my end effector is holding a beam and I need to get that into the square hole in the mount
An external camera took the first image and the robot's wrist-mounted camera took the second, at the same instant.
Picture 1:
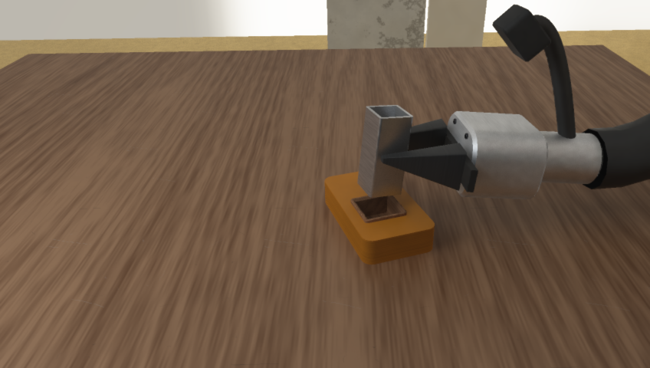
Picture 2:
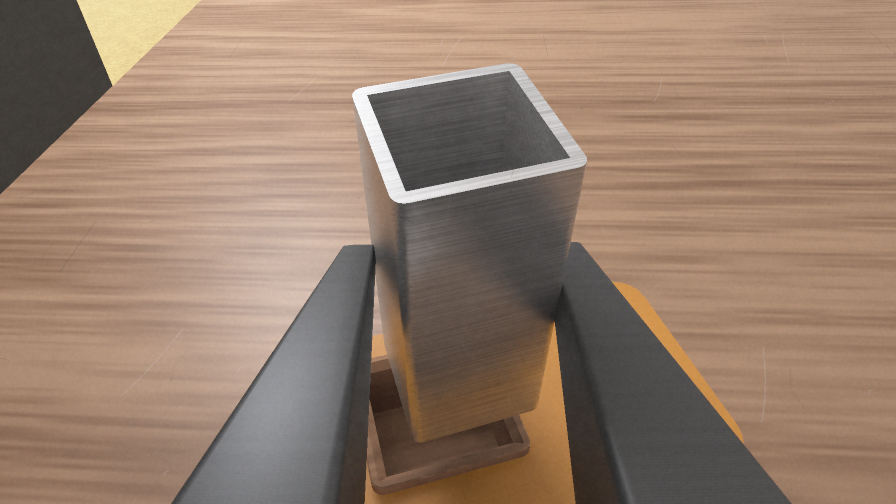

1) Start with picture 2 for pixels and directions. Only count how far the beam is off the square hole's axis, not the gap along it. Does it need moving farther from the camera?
Yes.

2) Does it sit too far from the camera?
No.

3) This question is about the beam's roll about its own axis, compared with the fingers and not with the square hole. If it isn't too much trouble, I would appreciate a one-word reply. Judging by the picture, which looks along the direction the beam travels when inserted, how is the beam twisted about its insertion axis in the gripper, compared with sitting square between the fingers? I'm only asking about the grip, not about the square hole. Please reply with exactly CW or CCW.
CCW

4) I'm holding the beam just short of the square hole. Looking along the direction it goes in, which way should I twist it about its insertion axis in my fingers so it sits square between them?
Clockwise

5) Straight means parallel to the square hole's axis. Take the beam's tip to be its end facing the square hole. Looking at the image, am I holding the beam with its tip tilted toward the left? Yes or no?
Yes

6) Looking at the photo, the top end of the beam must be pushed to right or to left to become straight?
left

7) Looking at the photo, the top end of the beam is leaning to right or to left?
right

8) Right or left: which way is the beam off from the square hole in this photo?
It's off to the right.

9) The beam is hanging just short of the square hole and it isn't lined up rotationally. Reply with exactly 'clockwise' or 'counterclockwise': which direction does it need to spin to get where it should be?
clockwise

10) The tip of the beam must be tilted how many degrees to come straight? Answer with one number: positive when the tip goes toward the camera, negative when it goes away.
+6°

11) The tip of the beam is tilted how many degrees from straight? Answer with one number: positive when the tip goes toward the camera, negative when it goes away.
-6°

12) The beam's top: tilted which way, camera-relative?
Toward the camera.
